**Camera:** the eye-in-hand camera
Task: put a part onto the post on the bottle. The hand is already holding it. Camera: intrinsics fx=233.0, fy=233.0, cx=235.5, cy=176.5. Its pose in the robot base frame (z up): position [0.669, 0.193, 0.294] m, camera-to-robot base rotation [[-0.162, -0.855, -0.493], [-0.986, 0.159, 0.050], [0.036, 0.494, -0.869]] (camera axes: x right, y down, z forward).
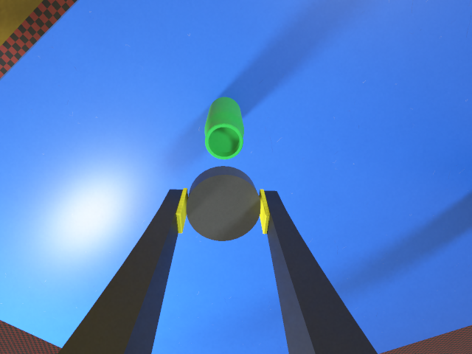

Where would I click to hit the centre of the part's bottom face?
(222,197)
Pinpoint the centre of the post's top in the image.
(224,142)
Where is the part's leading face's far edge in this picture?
(222,226)
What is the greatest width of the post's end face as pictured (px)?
37 px
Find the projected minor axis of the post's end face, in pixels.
35 px
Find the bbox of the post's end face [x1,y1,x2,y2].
[205, 124, 242, 159]
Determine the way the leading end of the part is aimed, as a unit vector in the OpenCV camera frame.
[-0.10, -0.36, 0.93]
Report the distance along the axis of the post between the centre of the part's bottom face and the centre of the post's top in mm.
86 mm
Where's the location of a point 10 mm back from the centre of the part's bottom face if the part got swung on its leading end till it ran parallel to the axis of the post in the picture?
(222,208)
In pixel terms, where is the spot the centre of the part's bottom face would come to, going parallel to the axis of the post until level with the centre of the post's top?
(224,142)
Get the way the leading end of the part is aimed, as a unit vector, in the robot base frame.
[-0.14, 0.08, -0.99]
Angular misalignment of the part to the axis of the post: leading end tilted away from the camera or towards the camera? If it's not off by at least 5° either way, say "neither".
away
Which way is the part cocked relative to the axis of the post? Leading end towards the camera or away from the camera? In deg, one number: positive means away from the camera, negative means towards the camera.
9
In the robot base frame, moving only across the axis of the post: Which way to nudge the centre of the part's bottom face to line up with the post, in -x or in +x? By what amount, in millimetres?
0 mm
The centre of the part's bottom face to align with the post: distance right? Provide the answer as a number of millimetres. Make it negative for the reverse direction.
0
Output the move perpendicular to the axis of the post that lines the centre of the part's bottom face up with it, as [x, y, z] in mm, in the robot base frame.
[0.0, 0.0, 0.0]
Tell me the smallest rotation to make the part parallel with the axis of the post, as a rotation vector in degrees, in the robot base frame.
[-5, -8, 0]
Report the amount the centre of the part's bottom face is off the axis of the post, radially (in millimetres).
0 mm
